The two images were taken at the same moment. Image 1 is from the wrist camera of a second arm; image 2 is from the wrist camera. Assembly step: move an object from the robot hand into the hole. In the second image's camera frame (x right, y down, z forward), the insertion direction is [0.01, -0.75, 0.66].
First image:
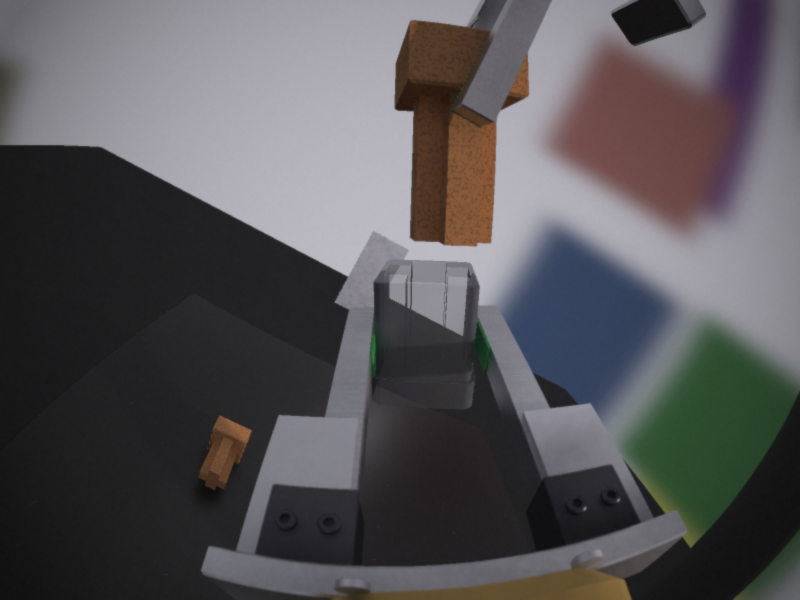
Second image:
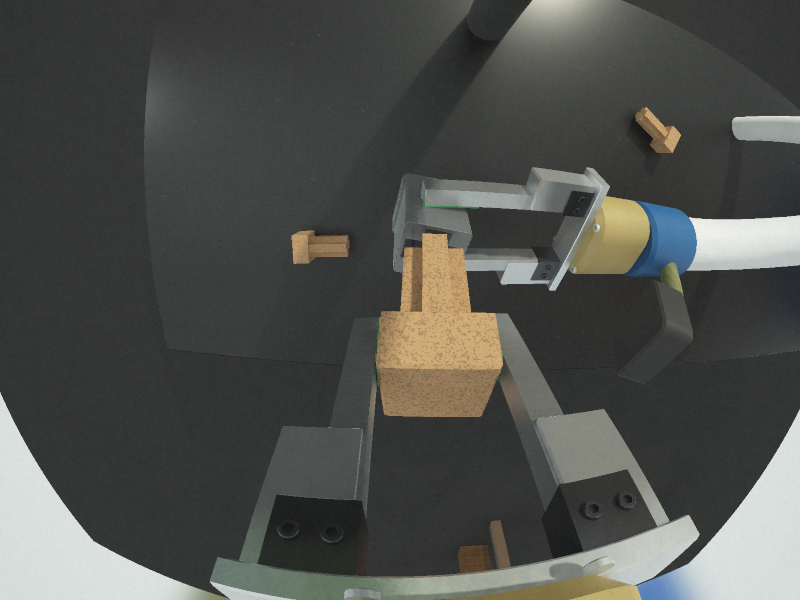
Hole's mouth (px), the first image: [428, 270]
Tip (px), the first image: [449, 240]
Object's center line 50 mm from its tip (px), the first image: [454, 97]
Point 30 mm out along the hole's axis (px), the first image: [430, 183]
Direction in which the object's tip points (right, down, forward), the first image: [-0.03, 0.95, 0.30]
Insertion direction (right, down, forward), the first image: [-0.01, 0.94, 0.33]
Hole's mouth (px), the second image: [431, 253]
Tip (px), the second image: [433, 256]
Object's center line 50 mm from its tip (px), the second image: [435, 347]
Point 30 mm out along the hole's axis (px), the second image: [434, 299]
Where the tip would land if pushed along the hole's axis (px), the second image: [432, 242]
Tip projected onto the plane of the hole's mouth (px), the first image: [448, 270]
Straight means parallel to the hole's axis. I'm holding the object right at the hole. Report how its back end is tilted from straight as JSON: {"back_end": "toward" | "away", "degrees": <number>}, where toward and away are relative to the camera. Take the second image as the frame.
{"back_end": "toward", "degrees": 2}
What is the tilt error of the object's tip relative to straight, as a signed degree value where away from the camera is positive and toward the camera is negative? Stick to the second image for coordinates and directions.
+2°
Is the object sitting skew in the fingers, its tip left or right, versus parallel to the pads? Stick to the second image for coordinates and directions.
Right
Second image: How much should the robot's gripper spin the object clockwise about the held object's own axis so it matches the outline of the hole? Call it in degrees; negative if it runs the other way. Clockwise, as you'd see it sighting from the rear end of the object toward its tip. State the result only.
13
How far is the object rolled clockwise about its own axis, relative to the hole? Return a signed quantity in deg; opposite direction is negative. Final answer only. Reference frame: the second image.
-13
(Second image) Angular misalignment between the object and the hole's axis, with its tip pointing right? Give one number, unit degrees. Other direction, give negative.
2
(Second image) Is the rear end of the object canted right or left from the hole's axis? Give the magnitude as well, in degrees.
Left, 2°
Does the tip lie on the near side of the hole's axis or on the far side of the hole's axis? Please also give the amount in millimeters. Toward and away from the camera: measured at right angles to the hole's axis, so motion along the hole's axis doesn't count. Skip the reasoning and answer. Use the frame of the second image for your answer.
Near side, 7.3 mm
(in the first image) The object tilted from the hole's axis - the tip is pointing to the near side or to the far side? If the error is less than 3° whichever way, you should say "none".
none
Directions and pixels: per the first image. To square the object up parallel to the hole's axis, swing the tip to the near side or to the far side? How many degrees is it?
Far side, 2°
